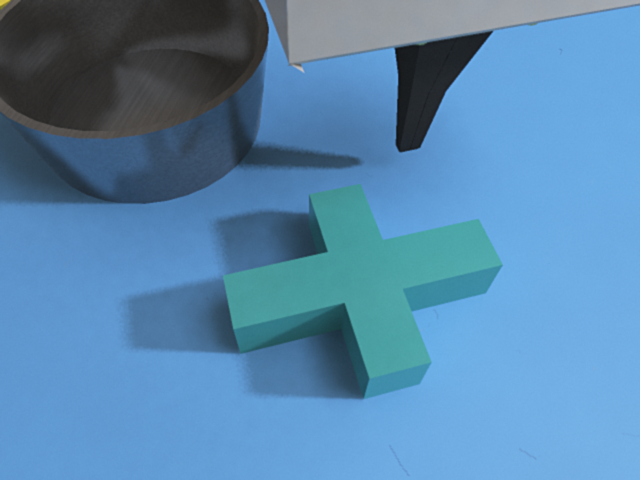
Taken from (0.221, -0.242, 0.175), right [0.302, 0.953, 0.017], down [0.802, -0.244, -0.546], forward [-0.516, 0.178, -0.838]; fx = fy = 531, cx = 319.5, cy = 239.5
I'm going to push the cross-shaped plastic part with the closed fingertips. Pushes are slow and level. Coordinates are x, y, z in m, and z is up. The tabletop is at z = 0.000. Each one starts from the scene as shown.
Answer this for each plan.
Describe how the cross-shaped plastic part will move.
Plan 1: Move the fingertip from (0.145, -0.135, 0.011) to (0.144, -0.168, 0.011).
It slides along with almost no turn.
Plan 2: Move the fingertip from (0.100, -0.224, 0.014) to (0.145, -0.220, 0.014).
It slides, and turns counterclockwise by about 20° (seen from above).
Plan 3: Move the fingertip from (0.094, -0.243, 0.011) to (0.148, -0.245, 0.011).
It slides, and turns counterclockwise by about 20° (seen from above).
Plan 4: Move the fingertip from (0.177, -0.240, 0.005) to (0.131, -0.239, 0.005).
It slides, and turns clockwise by about 25° (seen from above).
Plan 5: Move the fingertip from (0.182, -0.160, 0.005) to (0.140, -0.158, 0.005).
It slides, and turns counterclockwise by about 20° (seen from above).
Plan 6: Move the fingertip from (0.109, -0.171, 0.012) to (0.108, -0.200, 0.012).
It slides, and turns counterclockwise by about 20° (seen from above).
